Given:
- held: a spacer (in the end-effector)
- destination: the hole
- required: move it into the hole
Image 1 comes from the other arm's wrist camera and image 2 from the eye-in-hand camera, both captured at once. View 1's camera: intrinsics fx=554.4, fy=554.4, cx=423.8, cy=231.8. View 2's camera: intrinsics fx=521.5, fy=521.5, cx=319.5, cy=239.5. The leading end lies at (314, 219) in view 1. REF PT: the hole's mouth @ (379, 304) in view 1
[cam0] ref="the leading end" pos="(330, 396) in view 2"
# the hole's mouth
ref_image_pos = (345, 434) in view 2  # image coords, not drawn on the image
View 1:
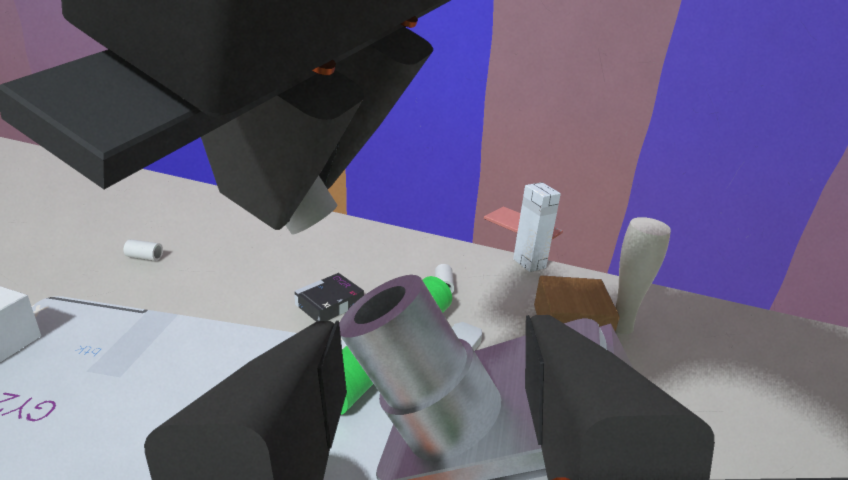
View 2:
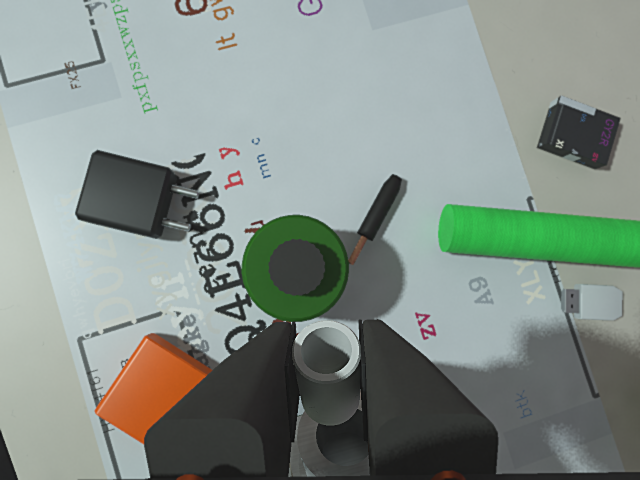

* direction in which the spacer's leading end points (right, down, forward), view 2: [0.05, 0.61, 0.79]
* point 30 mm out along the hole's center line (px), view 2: (342, 396)
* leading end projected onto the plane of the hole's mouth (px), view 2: (335, 435)
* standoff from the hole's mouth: 30.9 mm
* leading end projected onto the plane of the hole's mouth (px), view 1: (375, 310)
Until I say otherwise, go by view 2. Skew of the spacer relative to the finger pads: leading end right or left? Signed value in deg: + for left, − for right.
1
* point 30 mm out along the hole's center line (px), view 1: (322, 216)
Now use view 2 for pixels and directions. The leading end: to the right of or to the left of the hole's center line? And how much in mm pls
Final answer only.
left, 2.9 mm
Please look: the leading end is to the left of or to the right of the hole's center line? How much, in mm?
left, 2.9 mm
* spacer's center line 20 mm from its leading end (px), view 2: (327, 359)
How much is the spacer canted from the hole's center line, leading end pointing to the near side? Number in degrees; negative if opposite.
1
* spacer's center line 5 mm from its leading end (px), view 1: (303, 203)
